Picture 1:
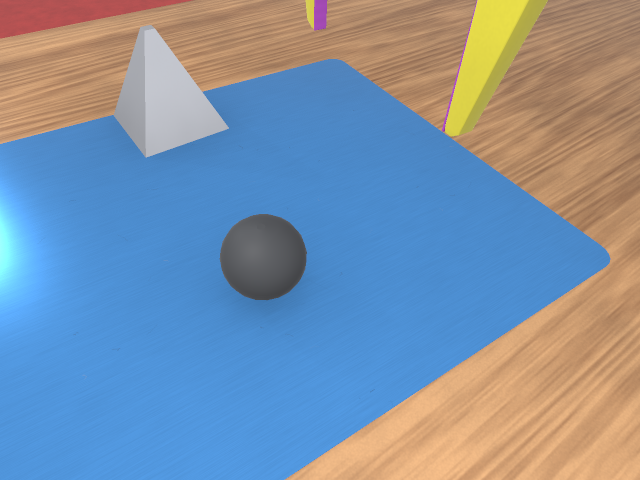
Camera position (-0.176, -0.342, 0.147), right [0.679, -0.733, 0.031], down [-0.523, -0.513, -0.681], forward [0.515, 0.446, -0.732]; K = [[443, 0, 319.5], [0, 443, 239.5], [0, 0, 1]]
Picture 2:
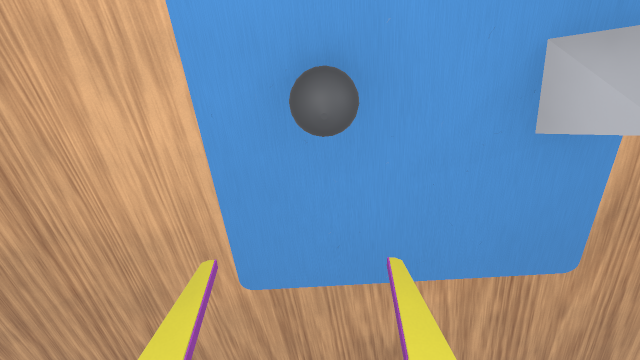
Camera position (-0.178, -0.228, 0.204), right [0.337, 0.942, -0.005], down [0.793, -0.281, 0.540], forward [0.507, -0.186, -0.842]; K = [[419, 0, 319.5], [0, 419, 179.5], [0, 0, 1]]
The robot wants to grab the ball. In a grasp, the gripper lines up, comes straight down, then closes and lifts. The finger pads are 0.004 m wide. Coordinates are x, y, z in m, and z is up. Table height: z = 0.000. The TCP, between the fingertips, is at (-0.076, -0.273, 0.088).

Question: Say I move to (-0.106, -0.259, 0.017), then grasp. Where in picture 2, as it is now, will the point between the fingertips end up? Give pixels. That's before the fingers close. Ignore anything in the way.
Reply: (312, 105)

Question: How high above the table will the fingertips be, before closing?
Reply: 0.017 m

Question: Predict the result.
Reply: It's held firmly, and lifts cleanly.
